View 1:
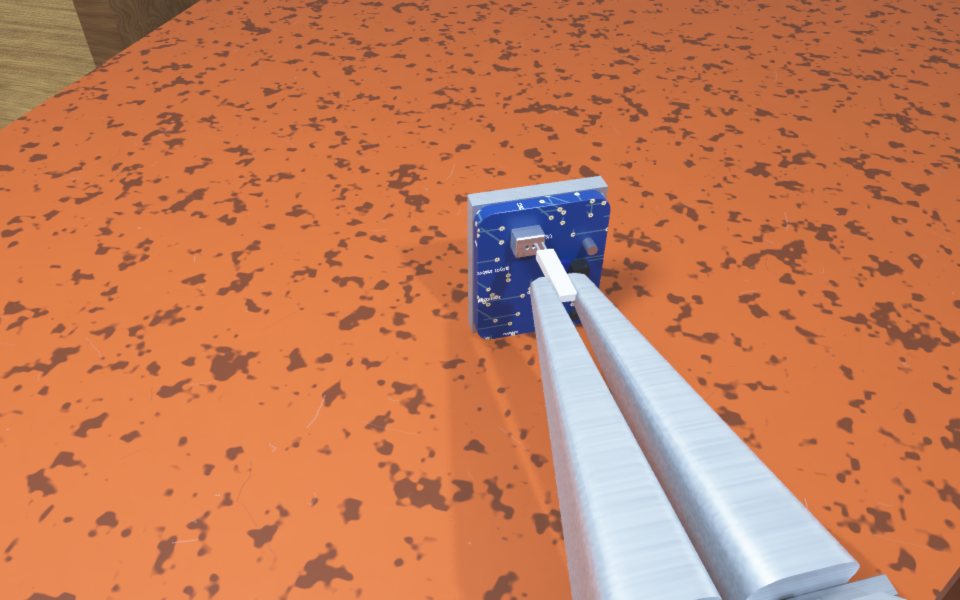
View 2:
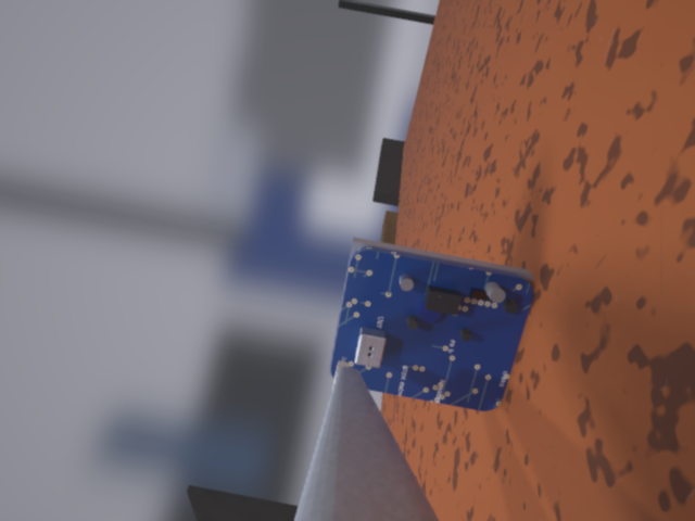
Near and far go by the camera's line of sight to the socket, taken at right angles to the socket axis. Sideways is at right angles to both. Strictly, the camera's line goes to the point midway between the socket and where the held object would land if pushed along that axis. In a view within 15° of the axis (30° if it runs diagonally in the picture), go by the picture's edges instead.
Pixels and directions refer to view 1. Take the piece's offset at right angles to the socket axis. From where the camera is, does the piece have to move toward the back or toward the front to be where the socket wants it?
back
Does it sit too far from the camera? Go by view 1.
No.
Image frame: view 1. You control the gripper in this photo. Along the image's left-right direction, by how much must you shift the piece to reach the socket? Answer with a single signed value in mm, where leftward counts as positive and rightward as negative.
+3.4 mm
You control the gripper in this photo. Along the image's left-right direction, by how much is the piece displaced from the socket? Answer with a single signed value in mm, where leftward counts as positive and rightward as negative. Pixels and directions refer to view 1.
-3.4 mm
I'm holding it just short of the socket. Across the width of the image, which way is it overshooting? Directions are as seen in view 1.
To the right.
